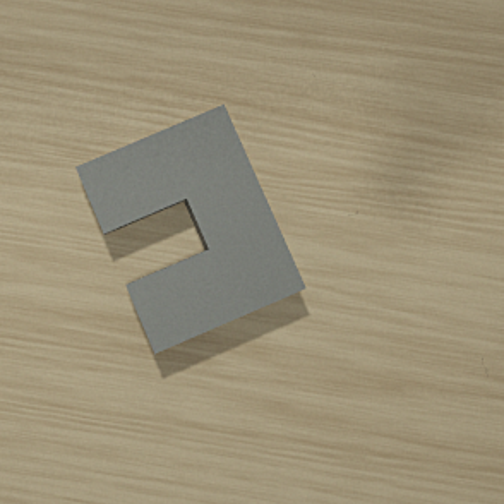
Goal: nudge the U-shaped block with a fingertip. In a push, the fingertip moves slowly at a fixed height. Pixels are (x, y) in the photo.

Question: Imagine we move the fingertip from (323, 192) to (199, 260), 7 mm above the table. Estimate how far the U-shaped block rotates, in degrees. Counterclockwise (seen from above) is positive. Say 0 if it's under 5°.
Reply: -30
